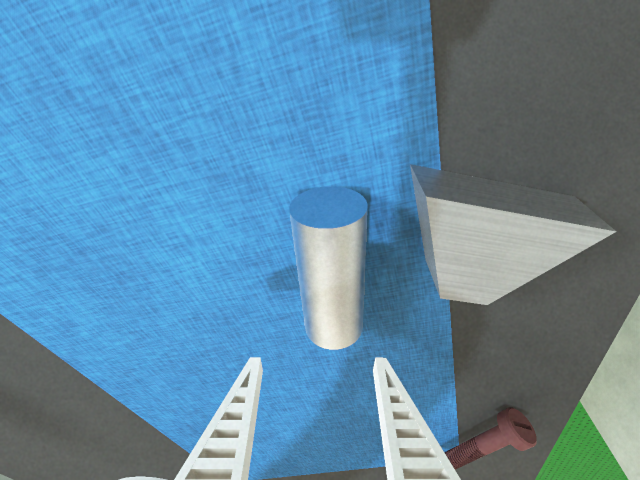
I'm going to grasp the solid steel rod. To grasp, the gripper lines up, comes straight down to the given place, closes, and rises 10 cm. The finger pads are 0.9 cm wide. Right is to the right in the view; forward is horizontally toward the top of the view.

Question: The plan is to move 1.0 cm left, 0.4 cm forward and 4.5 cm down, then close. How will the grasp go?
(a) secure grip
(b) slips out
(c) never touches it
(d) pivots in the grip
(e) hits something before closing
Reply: e
